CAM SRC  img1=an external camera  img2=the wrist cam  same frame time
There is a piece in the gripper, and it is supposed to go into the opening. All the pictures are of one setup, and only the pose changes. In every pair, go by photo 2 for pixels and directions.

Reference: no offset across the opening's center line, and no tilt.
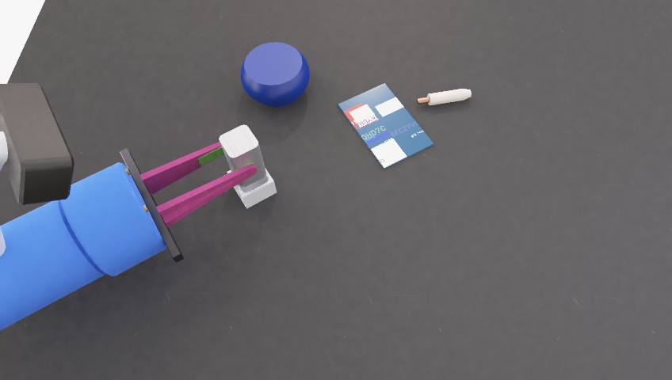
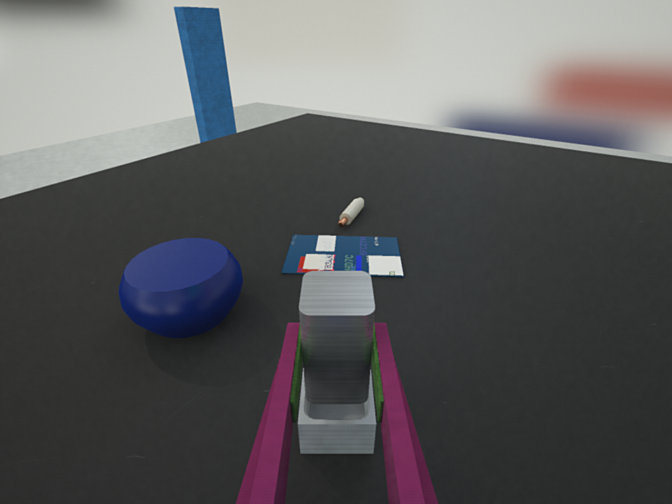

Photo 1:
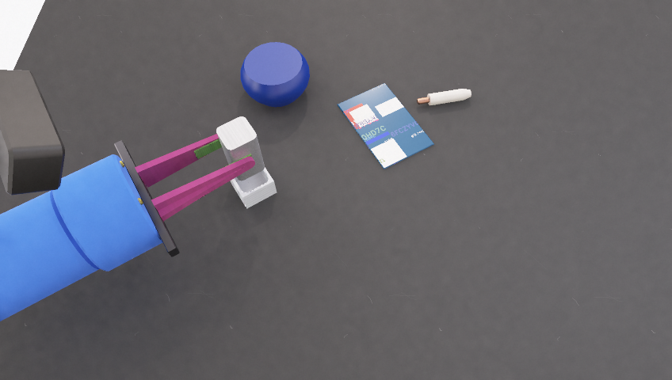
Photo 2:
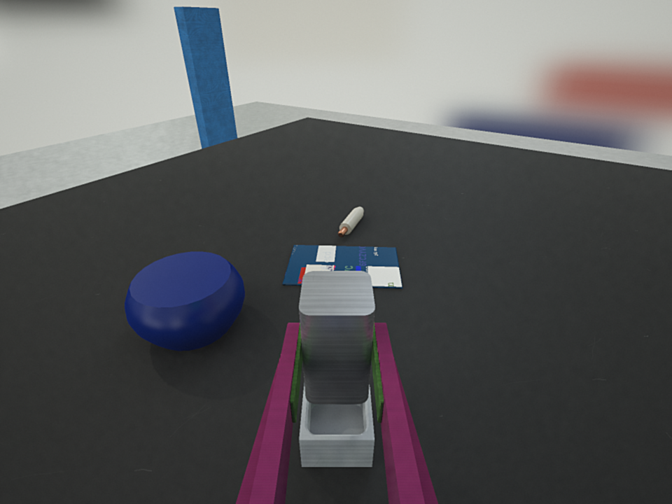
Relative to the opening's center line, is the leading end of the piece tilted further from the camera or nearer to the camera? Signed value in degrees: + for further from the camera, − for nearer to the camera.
0

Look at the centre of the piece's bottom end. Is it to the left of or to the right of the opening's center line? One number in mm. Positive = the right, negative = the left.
0
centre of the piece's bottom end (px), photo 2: (336, 377)
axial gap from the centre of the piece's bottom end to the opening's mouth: 18 mm

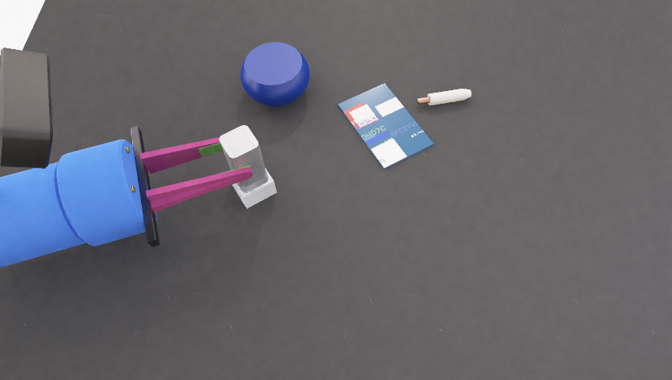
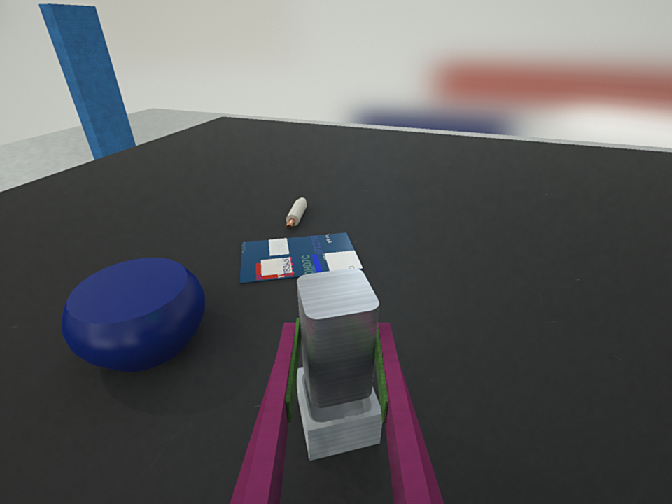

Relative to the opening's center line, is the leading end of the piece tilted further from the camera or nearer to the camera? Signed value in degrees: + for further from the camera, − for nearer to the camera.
0

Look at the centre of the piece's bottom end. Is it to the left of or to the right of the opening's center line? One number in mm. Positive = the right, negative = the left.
0
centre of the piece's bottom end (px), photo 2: (336, 377)
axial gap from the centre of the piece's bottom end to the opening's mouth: 7 mm

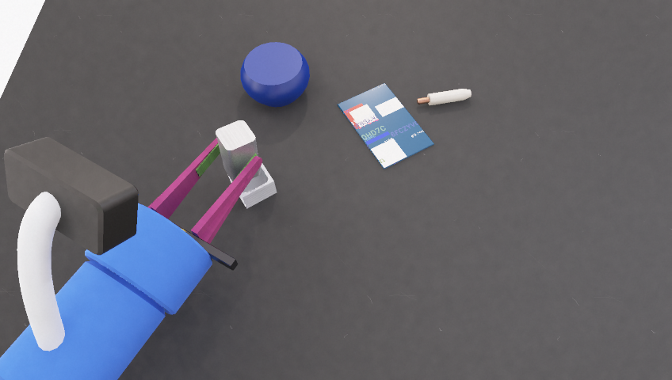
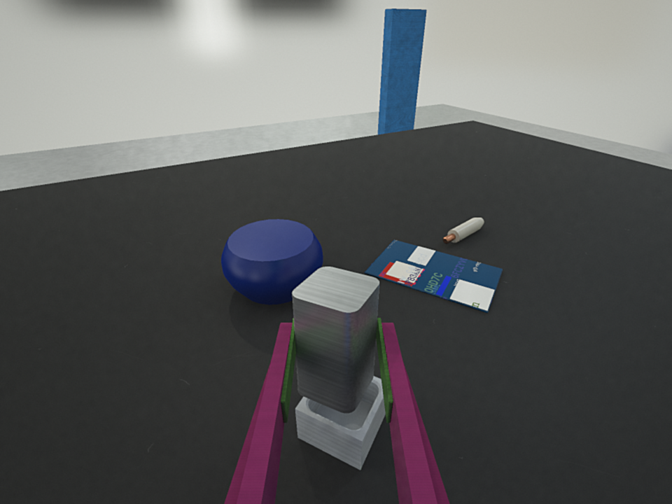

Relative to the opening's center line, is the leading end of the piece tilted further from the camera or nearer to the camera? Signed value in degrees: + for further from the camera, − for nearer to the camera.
-6

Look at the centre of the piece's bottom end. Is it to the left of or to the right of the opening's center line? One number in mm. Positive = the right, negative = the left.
-3
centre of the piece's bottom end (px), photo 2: (336, 382)
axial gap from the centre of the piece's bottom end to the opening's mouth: 12 mm

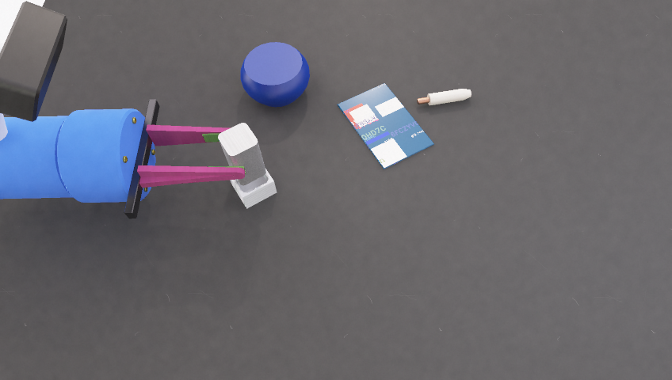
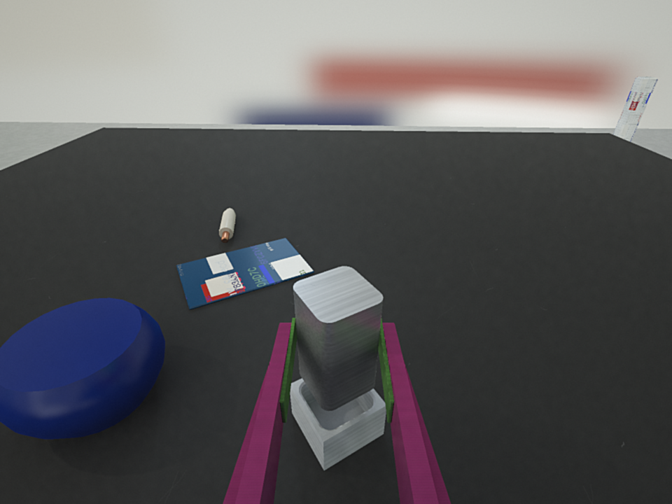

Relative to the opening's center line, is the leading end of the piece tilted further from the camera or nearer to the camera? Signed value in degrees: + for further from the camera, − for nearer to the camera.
0

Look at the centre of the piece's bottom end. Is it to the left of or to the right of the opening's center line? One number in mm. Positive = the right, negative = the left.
0
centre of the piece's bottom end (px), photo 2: (336, 377)
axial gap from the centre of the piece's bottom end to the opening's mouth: 10 mm
